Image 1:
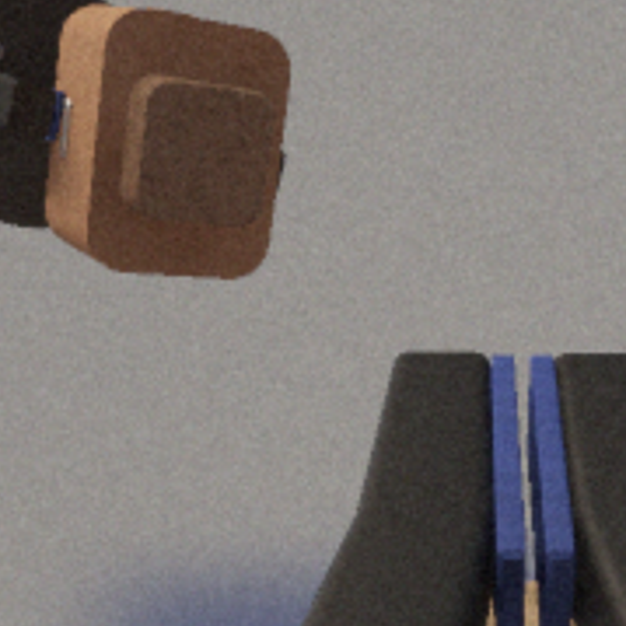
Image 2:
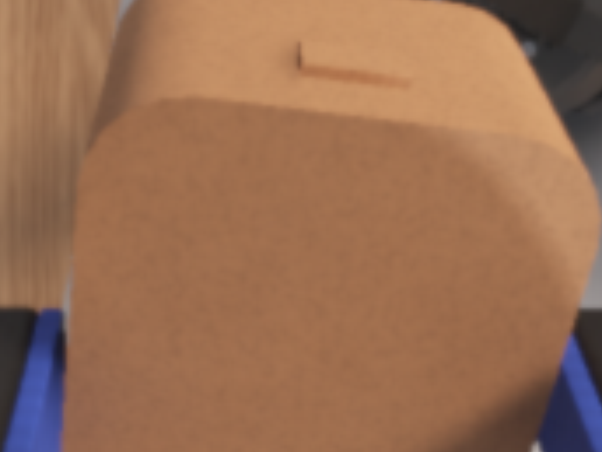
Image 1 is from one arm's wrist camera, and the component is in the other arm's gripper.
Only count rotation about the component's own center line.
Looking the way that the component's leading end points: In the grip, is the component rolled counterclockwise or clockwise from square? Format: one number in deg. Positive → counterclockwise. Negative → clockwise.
-7

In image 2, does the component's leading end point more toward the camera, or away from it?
Away

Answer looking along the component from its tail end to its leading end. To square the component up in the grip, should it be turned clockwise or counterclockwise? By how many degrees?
7 deg counterclockwise

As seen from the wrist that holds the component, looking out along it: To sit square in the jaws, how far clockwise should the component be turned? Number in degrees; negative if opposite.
-7
